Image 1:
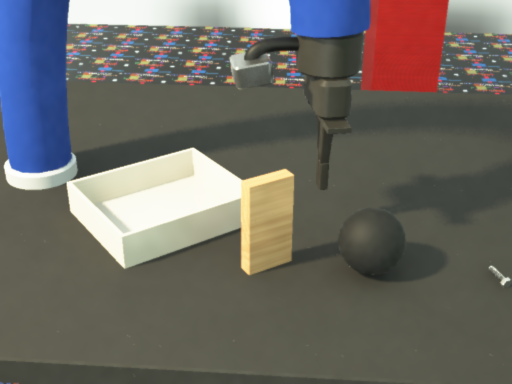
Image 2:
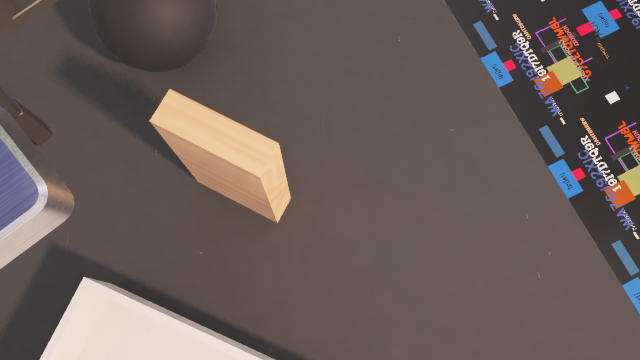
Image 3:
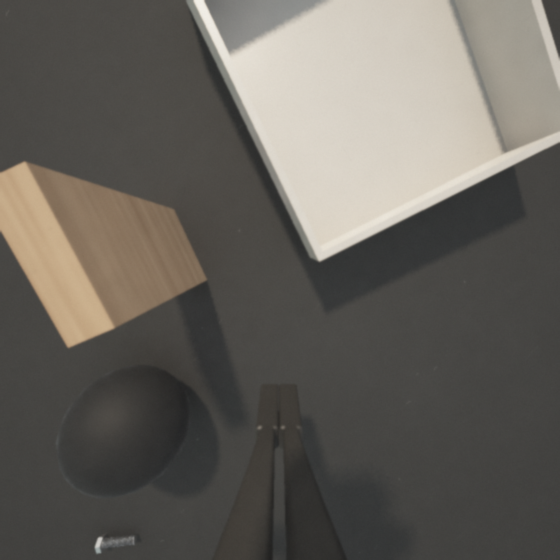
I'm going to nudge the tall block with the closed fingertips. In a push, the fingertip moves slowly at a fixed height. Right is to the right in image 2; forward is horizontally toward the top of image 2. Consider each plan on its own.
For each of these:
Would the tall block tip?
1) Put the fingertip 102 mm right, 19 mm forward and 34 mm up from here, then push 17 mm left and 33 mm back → Yes
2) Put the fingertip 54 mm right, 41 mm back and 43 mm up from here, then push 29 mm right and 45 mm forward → Yes
